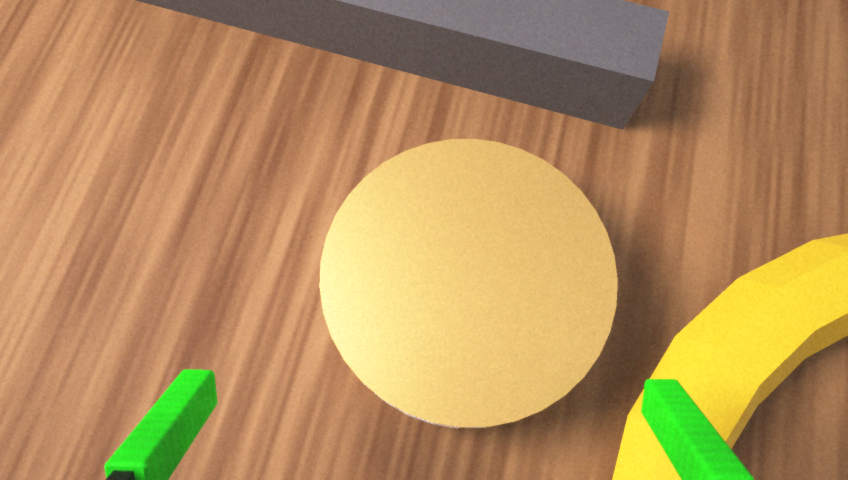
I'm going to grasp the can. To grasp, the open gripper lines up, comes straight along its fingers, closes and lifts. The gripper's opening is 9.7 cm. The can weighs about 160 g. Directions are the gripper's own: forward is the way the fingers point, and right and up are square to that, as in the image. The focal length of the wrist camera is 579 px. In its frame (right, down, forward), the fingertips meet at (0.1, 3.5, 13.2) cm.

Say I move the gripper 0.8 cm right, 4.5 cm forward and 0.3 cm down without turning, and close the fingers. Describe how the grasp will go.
It's held firmly, and lifts cleanly.

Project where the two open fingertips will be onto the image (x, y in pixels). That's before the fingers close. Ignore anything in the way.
(298, 316) and (617, 322)

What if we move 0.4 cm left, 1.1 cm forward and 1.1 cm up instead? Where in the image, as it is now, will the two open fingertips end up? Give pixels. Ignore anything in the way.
(212, 323) and (616, 330)
